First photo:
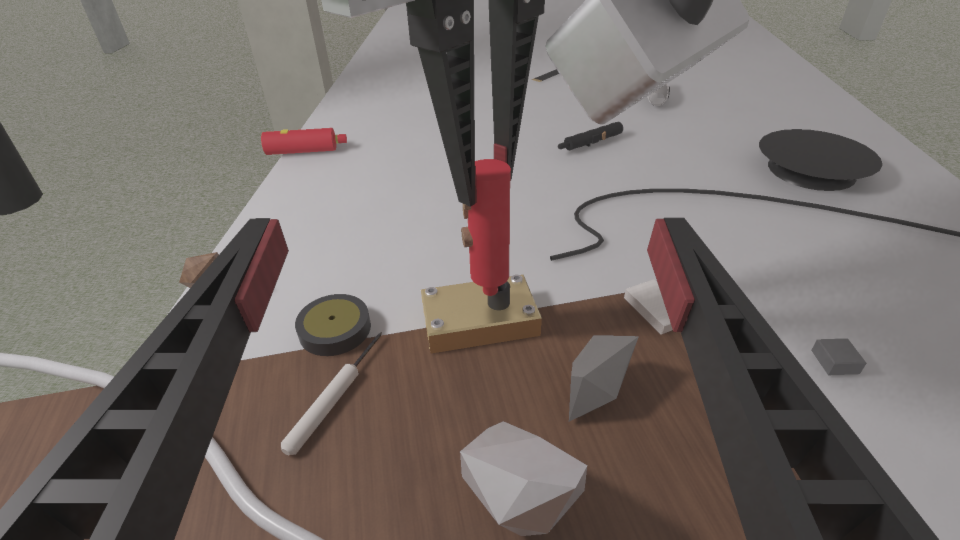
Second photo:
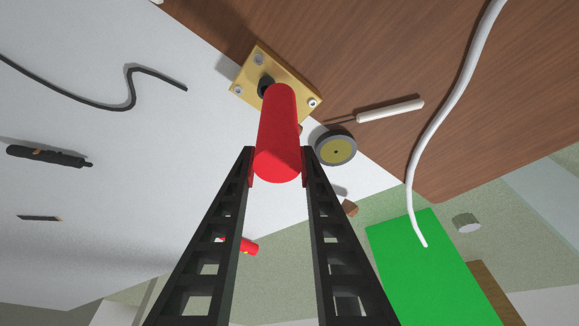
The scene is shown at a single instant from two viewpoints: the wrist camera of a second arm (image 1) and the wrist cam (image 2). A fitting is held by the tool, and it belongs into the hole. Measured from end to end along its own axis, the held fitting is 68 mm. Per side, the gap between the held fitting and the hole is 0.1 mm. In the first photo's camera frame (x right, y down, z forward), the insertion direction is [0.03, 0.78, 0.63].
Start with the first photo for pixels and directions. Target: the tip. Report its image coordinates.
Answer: (490, 291)

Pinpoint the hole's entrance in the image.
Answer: (498, 286)

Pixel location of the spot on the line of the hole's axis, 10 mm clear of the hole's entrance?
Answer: (498, 271)

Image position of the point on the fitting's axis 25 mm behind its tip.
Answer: (489, 251)

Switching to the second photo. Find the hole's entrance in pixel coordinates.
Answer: (266, 91)

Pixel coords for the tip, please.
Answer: (279, 91)

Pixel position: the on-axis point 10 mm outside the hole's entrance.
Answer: (265, 98)

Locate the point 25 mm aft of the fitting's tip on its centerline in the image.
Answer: (279, 111)

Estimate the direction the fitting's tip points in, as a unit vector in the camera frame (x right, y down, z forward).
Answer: [0.00, -0.70, 0.72]

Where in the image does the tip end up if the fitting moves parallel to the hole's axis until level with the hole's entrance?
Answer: (279, 88)

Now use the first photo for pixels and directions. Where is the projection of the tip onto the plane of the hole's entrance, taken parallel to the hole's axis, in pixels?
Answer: (490, 296)

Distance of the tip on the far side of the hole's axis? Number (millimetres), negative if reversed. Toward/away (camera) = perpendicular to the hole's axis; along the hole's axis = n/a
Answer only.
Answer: -8.2

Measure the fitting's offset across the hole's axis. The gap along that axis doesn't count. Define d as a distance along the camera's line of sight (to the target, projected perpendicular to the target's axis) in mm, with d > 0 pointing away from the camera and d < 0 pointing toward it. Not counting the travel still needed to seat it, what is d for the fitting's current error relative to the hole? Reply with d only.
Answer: -8.2

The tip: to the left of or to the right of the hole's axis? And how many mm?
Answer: 4.3 mm left

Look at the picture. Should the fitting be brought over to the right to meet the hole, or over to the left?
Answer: right
